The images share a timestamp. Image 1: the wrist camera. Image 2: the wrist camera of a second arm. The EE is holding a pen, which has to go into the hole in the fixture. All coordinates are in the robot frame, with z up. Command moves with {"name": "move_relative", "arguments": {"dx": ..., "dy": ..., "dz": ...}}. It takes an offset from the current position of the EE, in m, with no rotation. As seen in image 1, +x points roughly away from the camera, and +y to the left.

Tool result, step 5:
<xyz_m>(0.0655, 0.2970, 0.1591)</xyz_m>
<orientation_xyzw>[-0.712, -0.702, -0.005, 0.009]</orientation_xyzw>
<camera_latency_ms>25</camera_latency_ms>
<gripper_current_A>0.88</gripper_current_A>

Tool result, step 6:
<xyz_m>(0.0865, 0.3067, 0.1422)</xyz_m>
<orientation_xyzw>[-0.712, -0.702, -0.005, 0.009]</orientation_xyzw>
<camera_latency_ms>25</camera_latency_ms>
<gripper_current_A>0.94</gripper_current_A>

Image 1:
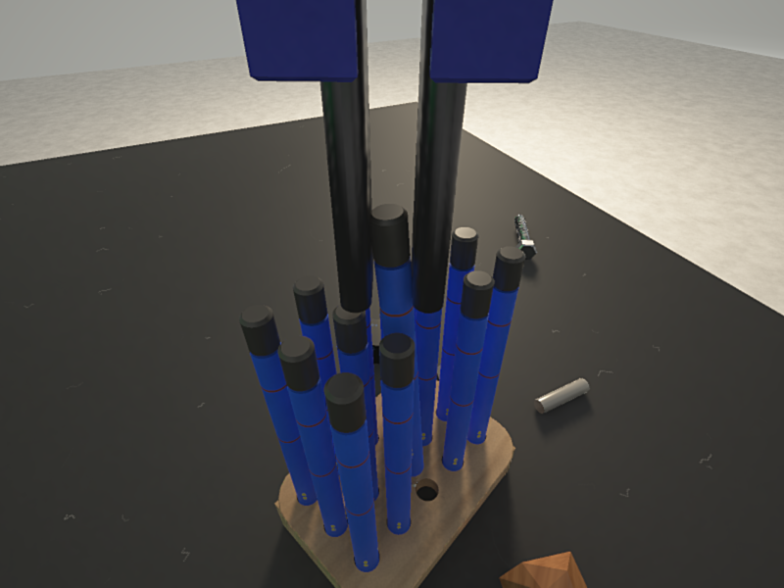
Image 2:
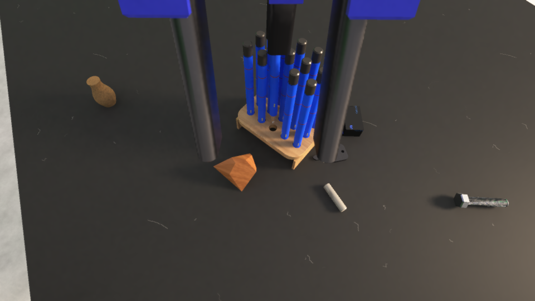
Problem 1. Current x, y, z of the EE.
(0.0865, 0.3067, 0.1422)
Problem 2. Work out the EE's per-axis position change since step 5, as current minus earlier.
(0.0210, 0.0097, -0.0169)
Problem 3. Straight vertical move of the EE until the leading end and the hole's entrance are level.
{"name": "move_relative", "arguments": {"dx": 0.0000, "dy": 0.0000, "dz": -0.0026}}
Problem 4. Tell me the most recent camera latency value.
25 ms
